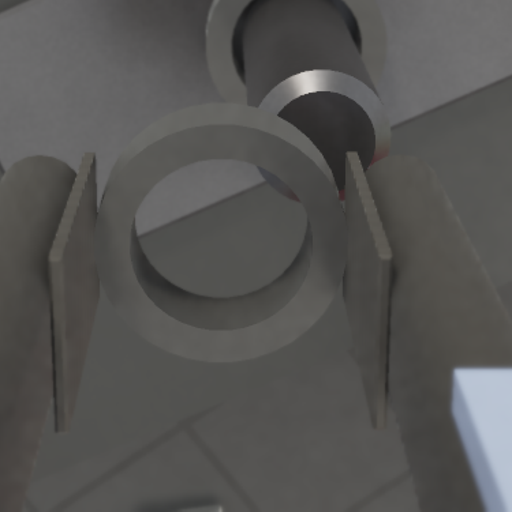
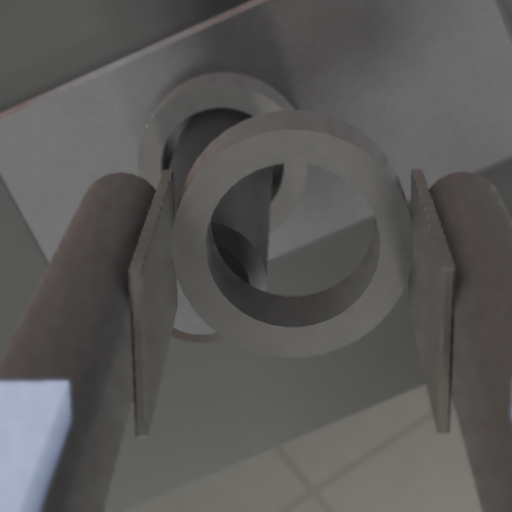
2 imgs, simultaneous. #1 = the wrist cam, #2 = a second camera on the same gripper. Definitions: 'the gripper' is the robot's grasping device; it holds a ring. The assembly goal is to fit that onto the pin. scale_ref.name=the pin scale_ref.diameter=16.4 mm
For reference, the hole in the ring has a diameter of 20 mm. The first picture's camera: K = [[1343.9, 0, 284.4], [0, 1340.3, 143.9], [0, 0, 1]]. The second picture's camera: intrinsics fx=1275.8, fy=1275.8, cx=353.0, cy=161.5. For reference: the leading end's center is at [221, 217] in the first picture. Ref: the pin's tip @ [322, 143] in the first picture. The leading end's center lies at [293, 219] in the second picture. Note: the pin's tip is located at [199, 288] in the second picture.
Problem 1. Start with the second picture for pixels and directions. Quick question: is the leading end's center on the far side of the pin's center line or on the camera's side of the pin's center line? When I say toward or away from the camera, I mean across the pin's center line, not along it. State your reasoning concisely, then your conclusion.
The second picture: leading end at [293, 219], pin at [199, 288]
The first picture: leading end at [221, 217], pin at [322, 143]
Let g be the gap along the axis, d the offset away from the second picture's camera, and s the offset to the right in the second picture
s ≈ 10.5 mm
In the second picture it looks -10.1 mm out along the axis: 0.38 g + 0.92 d - 0.08 s = -10.1
In the first picture it looks 5.4 mm out along the axis: 0.29 g - 0.89 d - 0.35 s = 5.4
Solving: g = 0.2 mm, d = -10.1 mm
Answer: camera's side
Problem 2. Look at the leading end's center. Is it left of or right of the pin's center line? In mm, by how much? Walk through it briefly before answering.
Leading end at [293, 219], pin at [199, 288]
Gap along the axis ≈ 0.1 mm
Pushed straight on, it lands at [293, 219]
Its miss has a component of 86.0 px right
Scale that way ≈ 8.17 px/mm
Offset = 86.0 / 8.17 = 10.5 mm
Answer: right, 10.5 mm
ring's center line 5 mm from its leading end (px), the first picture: [221, 232]
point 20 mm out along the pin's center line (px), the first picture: [336, 198]
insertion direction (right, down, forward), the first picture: [-0.05, -0.28, 0.96]
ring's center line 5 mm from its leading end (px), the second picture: [293, 233]
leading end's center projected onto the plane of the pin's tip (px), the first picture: [221, 217]
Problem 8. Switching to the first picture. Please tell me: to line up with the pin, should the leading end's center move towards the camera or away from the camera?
towards
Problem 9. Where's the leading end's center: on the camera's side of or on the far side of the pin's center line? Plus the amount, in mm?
far side, 7.5 mm
